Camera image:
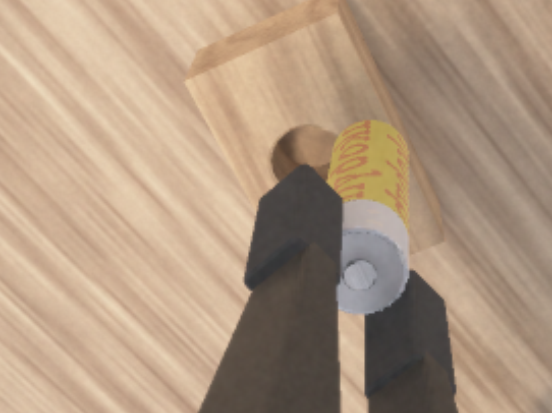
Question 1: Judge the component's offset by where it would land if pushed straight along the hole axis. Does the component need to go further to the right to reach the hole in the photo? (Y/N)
N

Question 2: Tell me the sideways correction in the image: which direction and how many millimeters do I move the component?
Left, 11.8 mm

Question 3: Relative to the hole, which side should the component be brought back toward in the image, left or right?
Left

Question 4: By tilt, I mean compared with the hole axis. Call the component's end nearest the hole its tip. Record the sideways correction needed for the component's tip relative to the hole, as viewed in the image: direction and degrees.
Left, 2°

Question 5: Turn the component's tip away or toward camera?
toward

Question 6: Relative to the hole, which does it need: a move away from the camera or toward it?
away

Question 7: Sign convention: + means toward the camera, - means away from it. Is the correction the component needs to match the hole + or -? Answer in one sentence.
The correction is -.

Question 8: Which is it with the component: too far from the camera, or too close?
Too close to the camera, 7.1 mm.
